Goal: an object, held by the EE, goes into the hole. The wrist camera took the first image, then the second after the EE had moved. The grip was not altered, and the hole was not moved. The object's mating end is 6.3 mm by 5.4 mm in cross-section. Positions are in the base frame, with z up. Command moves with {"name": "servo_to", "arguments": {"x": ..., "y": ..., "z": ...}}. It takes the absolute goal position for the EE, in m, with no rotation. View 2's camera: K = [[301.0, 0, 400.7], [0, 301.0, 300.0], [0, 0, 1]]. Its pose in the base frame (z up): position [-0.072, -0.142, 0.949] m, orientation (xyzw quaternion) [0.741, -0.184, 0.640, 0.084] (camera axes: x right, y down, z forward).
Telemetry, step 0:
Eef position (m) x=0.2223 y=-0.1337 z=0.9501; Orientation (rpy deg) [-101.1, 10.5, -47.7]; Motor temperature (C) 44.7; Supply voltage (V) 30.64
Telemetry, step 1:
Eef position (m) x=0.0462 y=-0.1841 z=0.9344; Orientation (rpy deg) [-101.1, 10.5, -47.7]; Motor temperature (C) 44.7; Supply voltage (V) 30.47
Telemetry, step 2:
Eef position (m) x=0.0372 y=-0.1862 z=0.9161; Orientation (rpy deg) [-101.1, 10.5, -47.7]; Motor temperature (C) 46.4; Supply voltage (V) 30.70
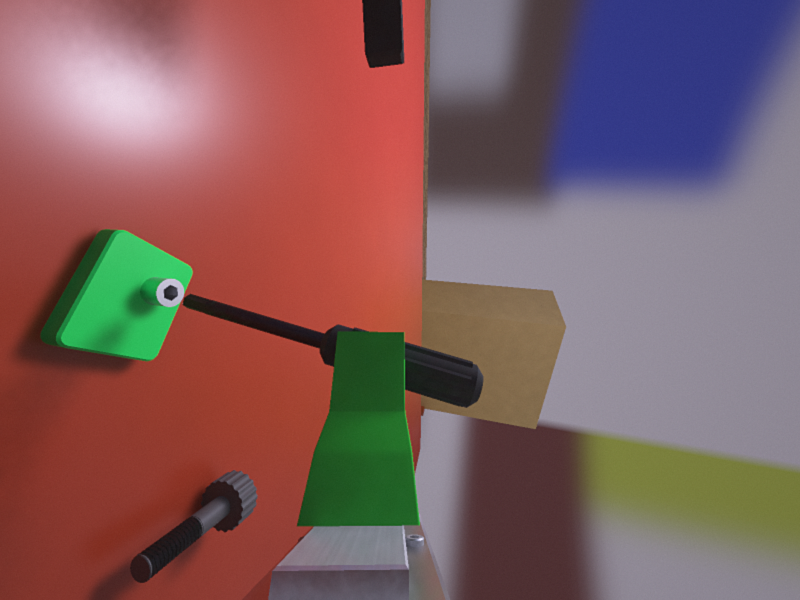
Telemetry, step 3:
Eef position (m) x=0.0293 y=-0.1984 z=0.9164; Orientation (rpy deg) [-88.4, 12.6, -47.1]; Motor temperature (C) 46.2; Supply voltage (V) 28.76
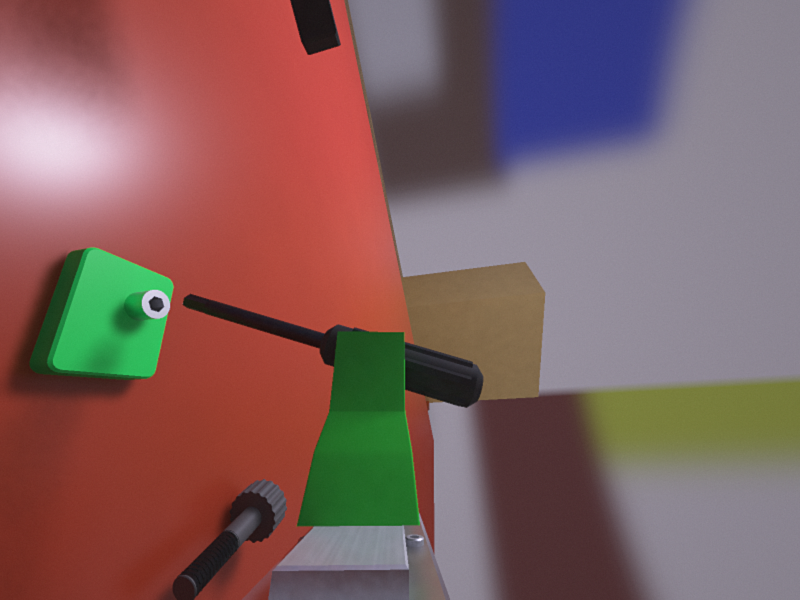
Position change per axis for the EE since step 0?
x=-0.1930 y=-0.0647 z=-0.0337
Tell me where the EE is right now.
x=0.0293 y=-0.1984 z=0.9164
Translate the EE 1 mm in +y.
{"name": "servo_to", "arguments": {"x": 0.0293, "y": -0.1974, "z": 0.9164}}
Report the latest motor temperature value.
46.2 C
